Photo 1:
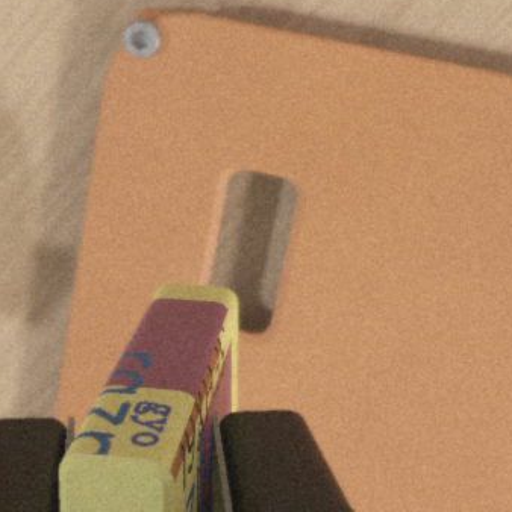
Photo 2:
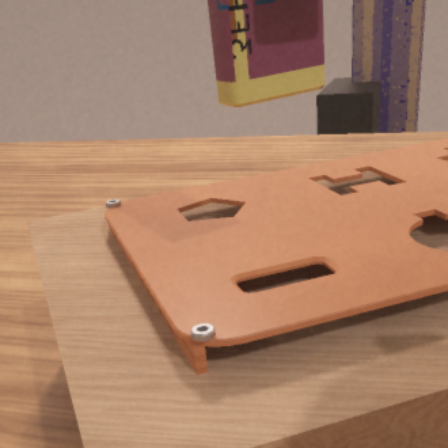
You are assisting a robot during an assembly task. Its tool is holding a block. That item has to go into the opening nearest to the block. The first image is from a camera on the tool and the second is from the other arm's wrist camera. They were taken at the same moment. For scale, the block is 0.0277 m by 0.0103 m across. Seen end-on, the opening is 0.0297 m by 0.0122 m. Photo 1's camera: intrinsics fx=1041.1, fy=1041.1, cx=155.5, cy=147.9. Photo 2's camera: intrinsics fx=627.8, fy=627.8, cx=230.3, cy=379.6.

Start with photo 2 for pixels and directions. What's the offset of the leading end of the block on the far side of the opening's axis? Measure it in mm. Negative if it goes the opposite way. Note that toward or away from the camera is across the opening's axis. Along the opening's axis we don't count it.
0
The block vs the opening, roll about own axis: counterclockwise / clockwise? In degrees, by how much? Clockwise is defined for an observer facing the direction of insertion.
counterclockwise, 10 degrees
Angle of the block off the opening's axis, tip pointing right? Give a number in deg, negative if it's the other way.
+1
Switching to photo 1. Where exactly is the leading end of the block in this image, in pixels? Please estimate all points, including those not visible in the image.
[197, 384]
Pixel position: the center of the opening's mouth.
[248, 255]
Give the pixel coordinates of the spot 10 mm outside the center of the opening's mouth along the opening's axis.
[240, 277]
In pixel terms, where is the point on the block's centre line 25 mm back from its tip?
[156, 494]
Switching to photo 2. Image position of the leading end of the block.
[272, 96]
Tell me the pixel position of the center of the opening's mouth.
[285, 273]
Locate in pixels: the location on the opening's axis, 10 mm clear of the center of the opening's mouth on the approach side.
[283, 241]
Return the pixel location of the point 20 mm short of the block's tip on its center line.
[266, 6]
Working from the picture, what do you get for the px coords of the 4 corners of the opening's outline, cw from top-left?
[232, 277], [321, 256], [339, 270], [246, 292]
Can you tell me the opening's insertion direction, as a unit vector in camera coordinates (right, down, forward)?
[0.09, 0.83, 0.54]
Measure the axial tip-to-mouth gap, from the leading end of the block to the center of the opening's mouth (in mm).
49 mm
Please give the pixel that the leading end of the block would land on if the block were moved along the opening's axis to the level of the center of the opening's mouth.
[281, 274]
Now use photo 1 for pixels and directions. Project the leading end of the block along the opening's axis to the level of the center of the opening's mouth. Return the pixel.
[250, 249]
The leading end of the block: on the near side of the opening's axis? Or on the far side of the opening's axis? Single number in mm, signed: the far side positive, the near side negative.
-1
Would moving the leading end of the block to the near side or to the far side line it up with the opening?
far side
